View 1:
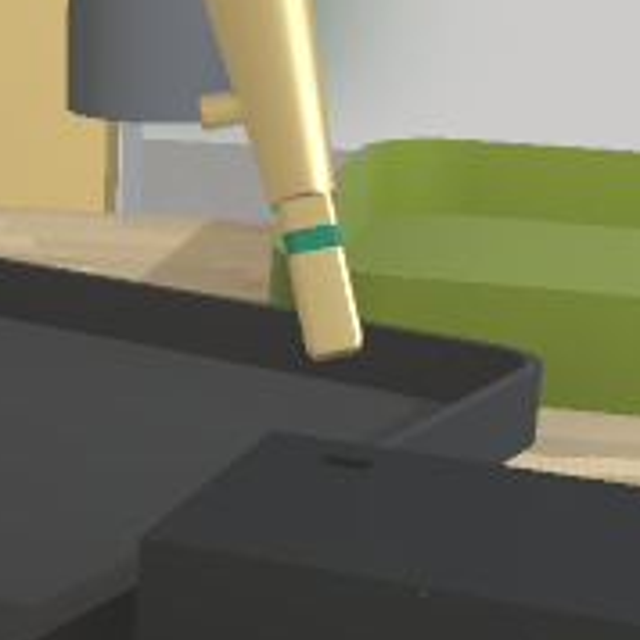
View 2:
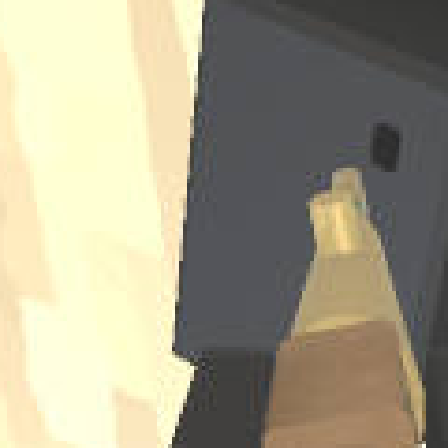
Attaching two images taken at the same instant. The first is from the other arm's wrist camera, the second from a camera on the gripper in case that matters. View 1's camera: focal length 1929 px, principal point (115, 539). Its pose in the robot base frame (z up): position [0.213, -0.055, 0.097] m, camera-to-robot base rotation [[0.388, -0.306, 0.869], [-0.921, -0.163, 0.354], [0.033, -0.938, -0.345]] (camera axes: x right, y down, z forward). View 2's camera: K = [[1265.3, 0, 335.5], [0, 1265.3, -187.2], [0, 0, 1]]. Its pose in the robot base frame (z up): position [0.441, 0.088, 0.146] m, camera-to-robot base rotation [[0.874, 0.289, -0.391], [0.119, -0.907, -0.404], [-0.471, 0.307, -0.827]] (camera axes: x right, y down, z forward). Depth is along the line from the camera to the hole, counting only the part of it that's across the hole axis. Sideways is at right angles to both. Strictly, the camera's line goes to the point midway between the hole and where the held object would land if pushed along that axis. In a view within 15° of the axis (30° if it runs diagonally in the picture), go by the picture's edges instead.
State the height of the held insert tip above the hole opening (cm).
1.12
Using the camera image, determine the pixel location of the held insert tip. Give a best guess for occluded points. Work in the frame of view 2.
(350, 193)
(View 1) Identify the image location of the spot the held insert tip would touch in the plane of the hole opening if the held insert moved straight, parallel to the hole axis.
(329, 456)
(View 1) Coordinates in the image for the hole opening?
(343, 462)
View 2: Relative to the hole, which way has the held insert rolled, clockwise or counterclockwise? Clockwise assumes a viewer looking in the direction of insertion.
counterclockwise
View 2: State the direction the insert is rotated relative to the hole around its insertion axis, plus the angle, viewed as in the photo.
counterclockwise, 24°
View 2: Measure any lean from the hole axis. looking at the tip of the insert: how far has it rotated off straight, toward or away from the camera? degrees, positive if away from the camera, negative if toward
+32°
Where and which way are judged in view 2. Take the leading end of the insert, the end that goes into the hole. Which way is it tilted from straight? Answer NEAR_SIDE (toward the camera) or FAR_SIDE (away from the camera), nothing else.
FAR_SIDE
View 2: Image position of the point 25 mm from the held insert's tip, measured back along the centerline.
(350, 283)
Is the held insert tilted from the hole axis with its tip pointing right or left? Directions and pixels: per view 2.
left
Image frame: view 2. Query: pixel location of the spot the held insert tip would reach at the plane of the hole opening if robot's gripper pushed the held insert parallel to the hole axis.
(395, 138)
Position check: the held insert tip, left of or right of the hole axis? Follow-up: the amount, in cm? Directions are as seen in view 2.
0.02 cm right
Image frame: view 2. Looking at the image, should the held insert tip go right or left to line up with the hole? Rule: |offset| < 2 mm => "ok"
ok
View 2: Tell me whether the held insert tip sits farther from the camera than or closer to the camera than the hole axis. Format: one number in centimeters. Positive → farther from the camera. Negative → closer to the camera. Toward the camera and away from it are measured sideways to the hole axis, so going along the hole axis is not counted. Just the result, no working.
-0.21
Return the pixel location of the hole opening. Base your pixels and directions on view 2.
(385, 147)
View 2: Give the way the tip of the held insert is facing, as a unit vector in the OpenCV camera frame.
[0.01, -0.01, 1.00]
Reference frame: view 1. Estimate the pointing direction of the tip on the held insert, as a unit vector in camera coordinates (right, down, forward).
[0.18, 0.97, -0.19]
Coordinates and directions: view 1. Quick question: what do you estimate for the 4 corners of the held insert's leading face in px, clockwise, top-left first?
(314, 354), (361, 346), (358, 353), (312, 361)
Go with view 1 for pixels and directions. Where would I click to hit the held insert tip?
(336, 354)
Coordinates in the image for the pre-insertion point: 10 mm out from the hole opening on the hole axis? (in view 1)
(350, 370)
